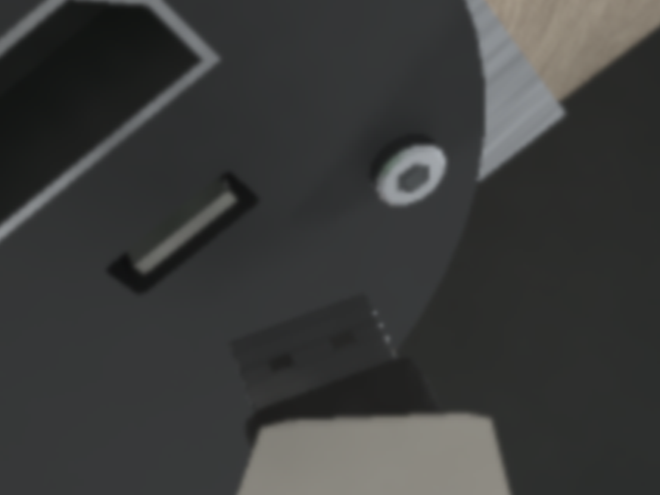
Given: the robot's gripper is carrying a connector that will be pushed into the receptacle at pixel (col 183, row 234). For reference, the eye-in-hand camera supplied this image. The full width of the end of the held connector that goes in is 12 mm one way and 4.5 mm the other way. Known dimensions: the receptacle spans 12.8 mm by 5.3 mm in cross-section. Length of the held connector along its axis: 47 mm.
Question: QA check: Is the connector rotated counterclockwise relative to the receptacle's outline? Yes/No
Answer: No
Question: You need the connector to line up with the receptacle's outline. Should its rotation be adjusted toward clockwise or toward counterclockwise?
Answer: It should be adjusted toward counterclockwise.
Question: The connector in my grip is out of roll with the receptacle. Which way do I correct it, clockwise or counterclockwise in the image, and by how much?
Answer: Counterclockwise, by 21°.
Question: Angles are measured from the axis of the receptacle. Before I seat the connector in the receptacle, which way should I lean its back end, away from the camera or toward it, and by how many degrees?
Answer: Away from the camera, by 21 degrees.
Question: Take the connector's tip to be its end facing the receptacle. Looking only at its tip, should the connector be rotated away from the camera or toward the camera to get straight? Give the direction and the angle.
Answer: Toward the camera, 21°
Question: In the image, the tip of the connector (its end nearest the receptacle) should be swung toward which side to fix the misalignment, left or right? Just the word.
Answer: left
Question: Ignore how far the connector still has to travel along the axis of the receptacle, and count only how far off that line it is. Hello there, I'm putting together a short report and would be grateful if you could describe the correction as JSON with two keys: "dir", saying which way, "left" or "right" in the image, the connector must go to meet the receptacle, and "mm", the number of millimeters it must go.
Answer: {"dir": "left", "mm": 4.3}
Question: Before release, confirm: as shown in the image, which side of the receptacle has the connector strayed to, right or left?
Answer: Right
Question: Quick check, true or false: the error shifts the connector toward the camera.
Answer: False
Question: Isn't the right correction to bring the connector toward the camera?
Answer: Yes
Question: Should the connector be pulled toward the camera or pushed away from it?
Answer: pulled
